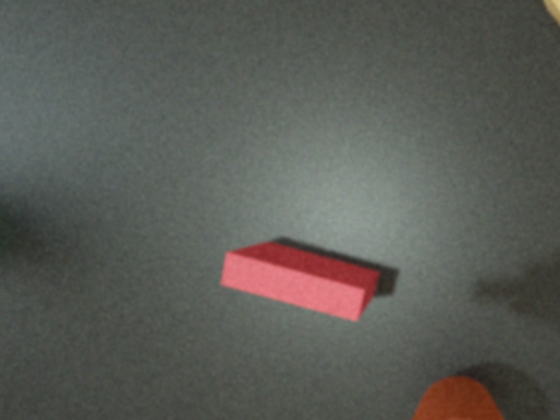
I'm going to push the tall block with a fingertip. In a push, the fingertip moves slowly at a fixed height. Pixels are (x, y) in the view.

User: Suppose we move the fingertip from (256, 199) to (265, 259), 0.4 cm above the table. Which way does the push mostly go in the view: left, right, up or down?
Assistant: down

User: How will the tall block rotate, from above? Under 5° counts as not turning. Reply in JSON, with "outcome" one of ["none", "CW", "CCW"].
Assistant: {"outcome": "CCW"}
